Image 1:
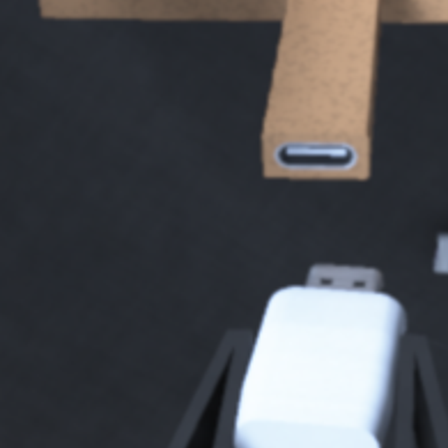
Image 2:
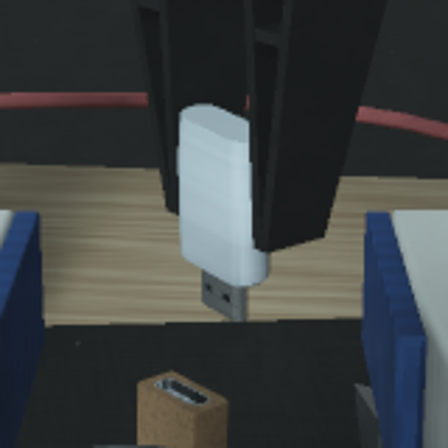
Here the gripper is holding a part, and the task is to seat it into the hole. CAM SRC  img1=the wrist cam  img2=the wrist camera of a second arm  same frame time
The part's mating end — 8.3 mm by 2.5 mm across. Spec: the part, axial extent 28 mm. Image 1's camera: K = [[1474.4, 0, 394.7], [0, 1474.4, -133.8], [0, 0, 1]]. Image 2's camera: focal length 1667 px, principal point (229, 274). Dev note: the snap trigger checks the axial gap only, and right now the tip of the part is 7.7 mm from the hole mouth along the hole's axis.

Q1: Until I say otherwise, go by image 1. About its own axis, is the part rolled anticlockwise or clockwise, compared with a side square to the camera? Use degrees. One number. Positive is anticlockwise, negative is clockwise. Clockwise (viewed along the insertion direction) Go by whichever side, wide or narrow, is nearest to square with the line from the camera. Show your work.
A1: Across its tip, its midline runs from (310, 272) to (383, 278)
Square to the camera, that would run from (311, 266) to (382, 283)
So it's rolled about 11° anticlockwise
=> 11
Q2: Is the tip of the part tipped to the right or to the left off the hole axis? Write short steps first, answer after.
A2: Tip at (346, 275)
20 mm back along its center line: (319, 392)
If it were straight, that would be at (334, 411)
The difference has a component of 17.1 px to the left
At about 10.07 px/mm, that's 17.1 / 10.07 = 1.7 mm
Its rear end leans asin(1.7 / 20) = 5° that way, so its tip points to the right
=> right
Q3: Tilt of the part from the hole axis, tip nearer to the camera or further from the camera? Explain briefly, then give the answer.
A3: If it were straight, the part would be seen about 41° from end-on
It's seen about 35° from end-on
Its rear end leans 41 - 35 = 6° nearer to the camera, so its tip points further from the camera
=> further
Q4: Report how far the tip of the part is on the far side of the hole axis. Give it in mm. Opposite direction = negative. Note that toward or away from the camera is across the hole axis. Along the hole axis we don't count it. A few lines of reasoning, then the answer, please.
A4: Image 1: tip at (346, 275), hole at (315, 155)
Image 2: tip at (224, 310), hole at (182, 391)
Let g be the gap along the axis, d the offset away from image 1's camera, and s the offset to the right in image 1
s ≈ 5.0 mm
In image 1 it looks 12.6 mm out along the axis: 0.6 g + 0.8 d - 0.02 s = 12.6
In image 2 it looks 11.2 mm out along the axis: 0.9 g + 0.24 d + 0.36 s = 11.2
Solving: g = 7.8 mm, d = 10.1 mm
=> 10.1
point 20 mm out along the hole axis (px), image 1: (299, 275)
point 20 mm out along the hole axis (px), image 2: (185, 251)
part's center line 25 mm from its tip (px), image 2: (223, 143)
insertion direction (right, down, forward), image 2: [-0.03, 0.93, 0.37]
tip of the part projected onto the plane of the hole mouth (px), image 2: (223, 362)
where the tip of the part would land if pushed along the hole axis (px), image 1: (350, 230)
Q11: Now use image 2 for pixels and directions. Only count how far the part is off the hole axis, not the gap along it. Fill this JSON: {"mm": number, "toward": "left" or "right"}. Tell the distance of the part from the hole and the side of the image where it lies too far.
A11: {"mm": 5.4, "toward": "right"}
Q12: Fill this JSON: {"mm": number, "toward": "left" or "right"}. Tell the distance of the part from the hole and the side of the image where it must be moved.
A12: {"mm": 5.4, "toward": "left"}
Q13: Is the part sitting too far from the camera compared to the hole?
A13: Yes
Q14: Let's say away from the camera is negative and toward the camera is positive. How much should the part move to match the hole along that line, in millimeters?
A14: +9.8 mm
